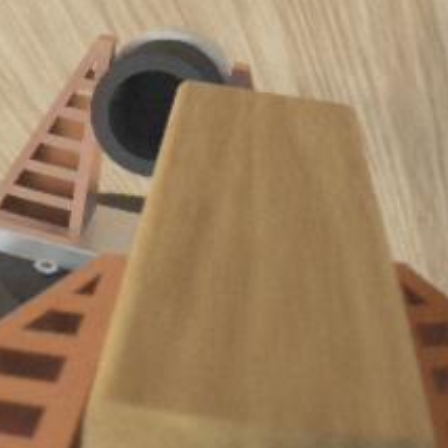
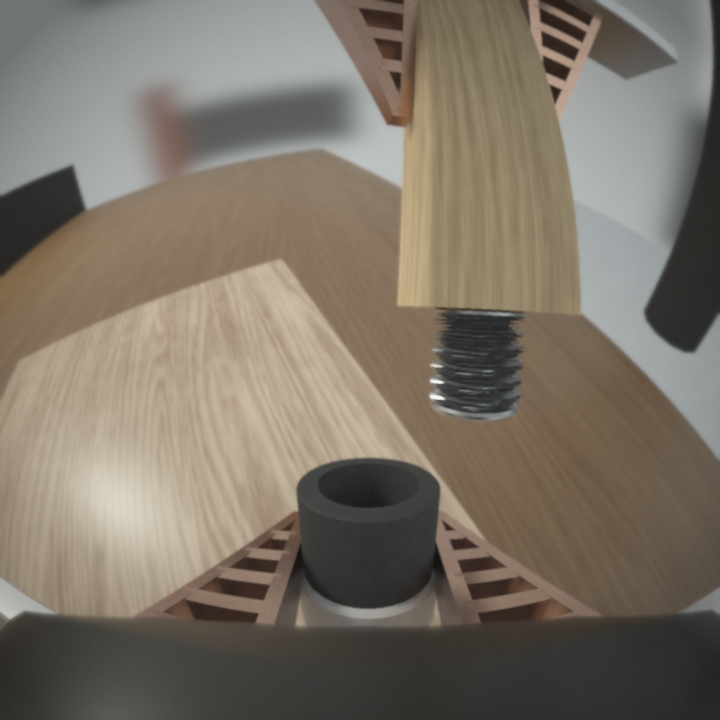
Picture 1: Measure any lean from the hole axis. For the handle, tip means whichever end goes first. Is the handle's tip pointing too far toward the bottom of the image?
No

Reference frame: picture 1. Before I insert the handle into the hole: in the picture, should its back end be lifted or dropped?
Lifted

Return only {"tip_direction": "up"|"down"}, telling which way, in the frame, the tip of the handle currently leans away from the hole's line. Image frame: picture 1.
{"tip_direction": "up"}

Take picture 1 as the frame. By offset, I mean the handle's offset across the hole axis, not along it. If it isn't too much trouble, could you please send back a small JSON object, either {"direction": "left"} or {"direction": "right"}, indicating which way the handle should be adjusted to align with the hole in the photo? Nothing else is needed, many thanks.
{"direction": "left"}

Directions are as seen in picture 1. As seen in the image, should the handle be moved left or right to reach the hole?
Left
